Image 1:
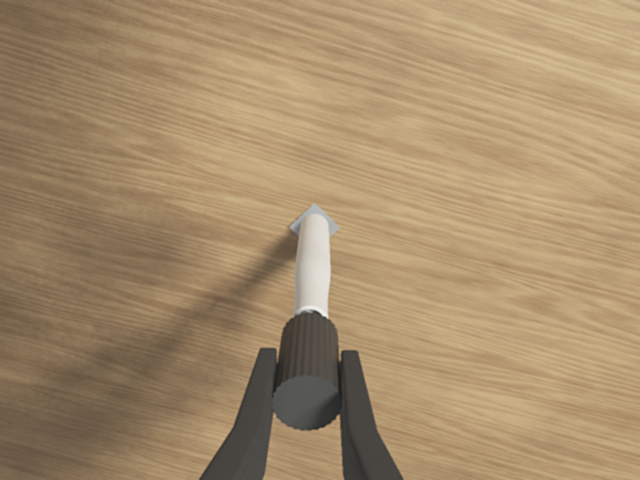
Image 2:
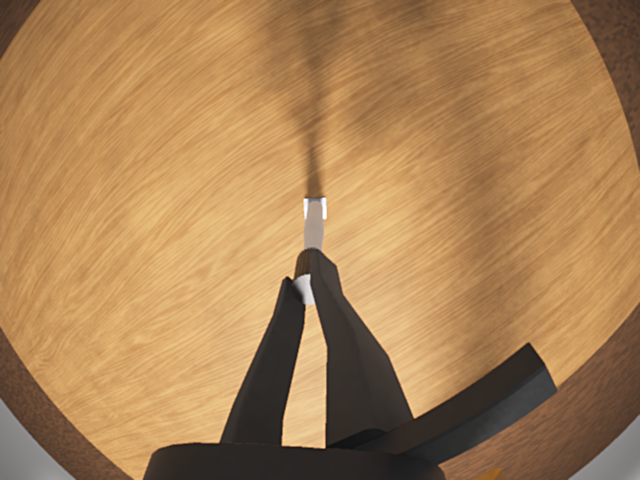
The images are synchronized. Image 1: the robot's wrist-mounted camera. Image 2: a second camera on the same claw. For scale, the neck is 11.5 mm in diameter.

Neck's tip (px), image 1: (310, 321)
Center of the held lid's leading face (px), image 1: (309, 336)
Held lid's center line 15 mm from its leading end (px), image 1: (308, 367)
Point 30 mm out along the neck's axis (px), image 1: (307, 382)
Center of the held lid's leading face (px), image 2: (311, 261)
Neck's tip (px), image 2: (312, 255)
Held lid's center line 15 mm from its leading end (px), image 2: (310, 275)
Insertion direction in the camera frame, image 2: [0.00, -0.40, 0.92]
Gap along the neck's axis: 8.4 mm
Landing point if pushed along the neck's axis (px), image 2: (312, 255)
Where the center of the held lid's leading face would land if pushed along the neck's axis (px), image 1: (310, 322)
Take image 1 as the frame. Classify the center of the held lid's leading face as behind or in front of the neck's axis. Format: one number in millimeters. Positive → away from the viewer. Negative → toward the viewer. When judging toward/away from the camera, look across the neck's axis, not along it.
+0.1
